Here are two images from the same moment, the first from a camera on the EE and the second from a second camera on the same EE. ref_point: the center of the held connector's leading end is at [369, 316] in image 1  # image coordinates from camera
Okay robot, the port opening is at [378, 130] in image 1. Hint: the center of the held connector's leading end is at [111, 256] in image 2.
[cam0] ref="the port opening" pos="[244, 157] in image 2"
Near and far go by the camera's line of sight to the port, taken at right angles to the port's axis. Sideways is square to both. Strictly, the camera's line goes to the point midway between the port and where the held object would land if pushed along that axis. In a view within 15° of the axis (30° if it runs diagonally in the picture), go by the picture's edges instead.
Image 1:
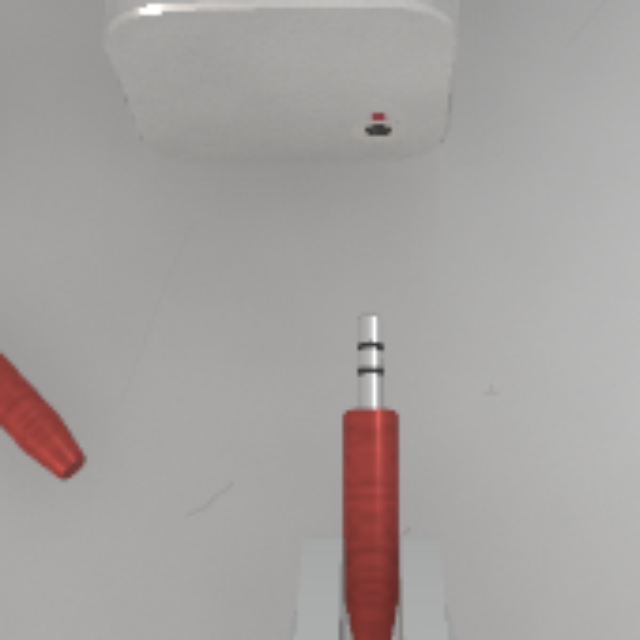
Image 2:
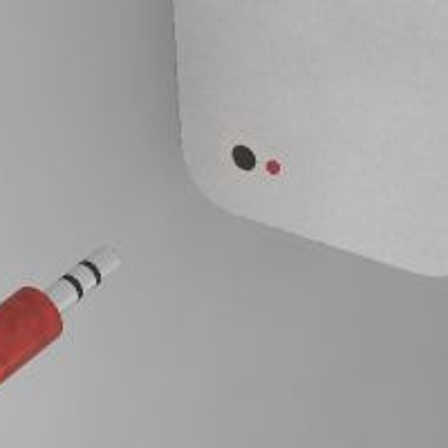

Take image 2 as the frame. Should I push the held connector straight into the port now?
Not yet. Move the held connector 1.2 mm further from the camera. Then push it straight in.
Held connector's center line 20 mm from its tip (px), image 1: [370, 457]
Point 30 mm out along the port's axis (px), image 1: [378, 324]
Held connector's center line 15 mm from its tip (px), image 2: [33, 317]
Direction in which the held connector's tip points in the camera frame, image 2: [0.69, -0.55, 0.48]
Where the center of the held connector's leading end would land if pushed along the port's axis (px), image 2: [247, 150]
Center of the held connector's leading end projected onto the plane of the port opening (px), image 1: [370, 128]
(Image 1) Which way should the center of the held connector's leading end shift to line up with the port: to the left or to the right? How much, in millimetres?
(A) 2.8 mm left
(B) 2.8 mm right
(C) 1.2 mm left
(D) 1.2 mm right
D
